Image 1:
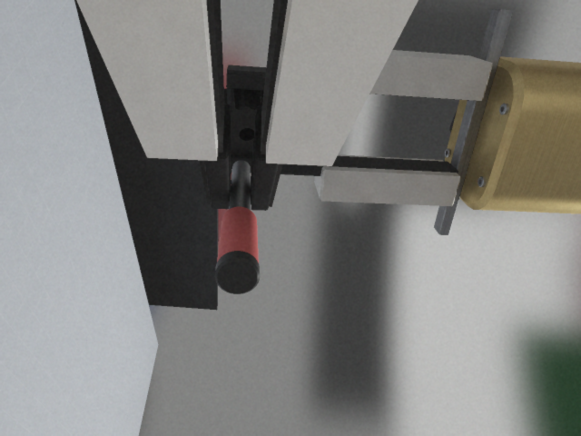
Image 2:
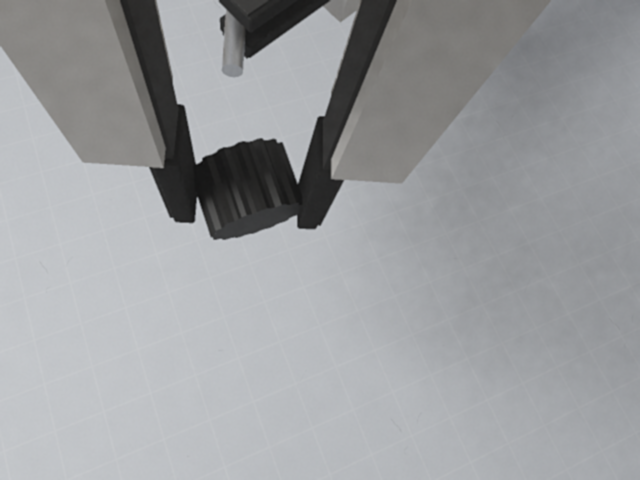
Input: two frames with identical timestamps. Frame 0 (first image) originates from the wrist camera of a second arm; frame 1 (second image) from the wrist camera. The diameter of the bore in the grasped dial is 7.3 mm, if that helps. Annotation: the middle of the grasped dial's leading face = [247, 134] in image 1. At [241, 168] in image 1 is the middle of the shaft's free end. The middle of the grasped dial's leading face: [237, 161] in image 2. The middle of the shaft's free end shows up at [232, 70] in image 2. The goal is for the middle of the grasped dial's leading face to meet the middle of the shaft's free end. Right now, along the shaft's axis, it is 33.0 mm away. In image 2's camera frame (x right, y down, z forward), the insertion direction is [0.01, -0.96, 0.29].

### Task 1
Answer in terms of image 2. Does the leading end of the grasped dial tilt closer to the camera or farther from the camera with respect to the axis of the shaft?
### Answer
Closer
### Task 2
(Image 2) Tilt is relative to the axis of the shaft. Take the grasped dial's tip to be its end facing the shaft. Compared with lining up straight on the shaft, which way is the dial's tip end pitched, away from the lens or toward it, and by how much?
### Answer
Toward the lens, 4°
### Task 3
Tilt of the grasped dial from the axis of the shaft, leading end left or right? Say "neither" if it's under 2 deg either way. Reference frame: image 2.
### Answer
Left
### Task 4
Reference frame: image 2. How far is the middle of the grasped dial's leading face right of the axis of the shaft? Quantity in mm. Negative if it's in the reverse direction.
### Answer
3.4
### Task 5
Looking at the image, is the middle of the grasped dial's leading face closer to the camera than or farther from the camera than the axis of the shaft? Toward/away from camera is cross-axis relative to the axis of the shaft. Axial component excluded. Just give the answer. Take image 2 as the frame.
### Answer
Closer
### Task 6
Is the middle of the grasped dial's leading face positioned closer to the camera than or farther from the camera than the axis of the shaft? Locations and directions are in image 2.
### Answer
Closer
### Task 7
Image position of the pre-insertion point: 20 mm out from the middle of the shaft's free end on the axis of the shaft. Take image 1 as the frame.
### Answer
[241, 151]
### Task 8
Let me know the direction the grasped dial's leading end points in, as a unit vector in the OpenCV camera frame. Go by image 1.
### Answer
[0.12, 0.75, -0.65]
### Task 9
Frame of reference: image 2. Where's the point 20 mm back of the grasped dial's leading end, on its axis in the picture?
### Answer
[259, 222]
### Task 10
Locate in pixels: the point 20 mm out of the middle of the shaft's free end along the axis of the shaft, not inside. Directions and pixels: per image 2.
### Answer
[228, 125]
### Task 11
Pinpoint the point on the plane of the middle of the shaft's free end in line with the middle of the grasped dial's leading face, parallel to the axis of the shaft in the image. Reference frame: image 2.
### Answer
[243, 68]
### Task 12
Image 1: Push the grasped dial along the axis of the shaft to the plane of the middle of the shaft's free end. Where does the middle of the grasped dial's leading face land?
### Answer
[246, 160]
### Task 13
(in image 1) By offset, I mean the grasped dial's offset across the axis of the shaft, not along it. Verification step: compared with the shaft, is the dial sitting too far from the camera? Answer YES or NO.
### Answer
NO
